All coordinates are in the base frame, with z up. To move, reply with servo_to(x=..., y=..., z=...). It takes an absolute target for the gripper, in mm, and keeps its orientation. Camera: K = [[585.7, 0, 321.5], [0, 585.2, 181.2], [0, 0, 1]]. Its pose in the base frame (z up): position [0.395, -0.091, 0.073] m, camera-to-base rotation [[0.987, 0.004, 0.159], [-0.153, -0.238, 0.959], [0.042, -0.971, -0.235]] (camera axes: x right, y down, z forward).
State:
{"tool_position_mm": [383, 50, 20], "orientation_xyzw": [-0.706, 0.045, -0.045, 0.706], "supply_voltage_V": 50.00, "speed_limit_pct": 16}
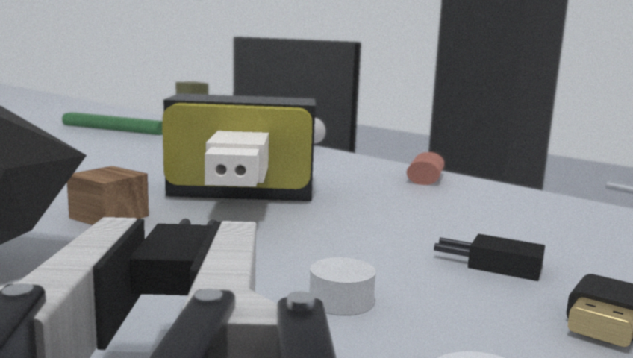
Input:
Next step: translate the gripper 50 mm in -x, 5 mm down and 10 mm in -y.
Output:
servo_to(x=333, y=40, z=15)

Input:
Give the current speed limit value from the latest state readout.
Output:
16%
